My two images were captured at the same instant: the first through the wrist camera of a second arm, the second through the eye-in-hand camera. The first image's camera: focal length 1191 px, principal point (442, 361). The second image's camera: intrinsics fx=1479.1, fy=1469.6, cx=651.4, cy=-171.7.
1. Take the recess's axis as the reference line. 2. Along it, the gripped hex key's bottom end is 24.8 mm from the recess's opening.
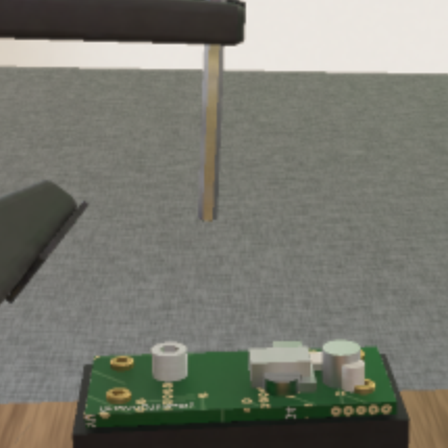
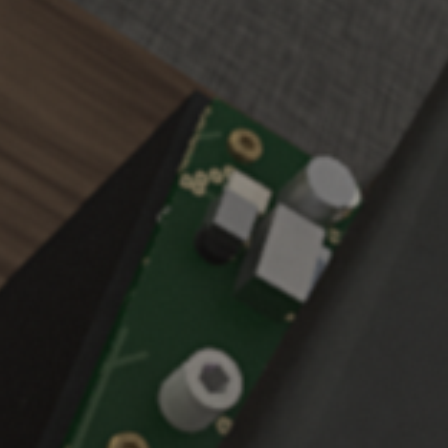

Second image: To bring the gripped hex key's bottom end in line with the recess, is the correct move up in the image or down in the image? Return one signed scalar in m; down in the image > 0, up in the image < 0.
0.0035

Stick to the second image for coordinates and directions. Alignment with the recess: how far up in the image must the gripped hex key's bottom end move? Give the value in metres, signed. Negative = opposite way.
-0.0035

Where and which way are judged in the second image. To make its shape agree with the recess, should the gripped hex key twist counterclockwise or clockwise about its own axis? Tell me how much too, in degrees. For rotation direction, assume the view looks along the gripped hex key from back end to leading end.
Counterclockwise, 1 degree

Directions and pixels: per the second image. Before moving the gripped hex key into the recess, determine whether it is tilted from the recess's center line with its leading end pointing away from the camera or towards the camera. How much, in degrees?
Hard to tell from this view: somewhere between 17 degrees towards and 11 degrees away. I'd look again from closer, or from another side.

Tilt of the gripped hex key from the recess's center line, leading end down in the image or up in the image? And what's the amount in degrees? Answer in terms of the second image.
Hard to tell from this view: somewhere between 18 degrees up and 10 degrees down. A closer look or another angle would help.

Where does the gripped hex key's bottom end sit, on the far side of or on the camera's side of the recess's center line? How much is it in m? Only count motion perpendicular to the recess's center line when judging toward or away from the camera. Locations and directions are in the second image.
Far side, 0.0069 m

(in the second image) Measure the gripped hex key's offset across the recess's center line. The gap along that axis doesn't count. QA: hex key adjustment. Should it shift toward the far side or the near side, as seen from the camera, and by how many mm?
Near side, 6.9 mm
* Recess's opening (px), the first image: (169, 349)
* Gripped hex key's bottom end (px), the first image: (207, 219)
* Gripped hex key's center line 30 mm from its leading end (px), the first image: (214, 46)
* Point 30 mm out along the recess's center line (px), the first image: (161, 191)
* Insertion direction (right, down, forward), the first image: [-0.05, 0.91, 0.41]
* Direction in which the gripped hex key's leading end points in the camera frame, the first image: [-0.11, 0.92, 0.38]
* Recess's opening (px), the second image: (214, 378)
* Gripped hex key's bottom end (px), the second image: (370, 196)
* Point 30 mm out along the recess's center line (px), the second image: (389, 227)
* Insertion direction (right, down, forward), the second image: [-0.67, 0.63, 0.39]
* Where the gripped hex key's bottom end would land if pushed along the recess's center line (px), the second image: (233, 318)
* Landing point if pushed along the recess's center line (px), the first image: (211, 347)
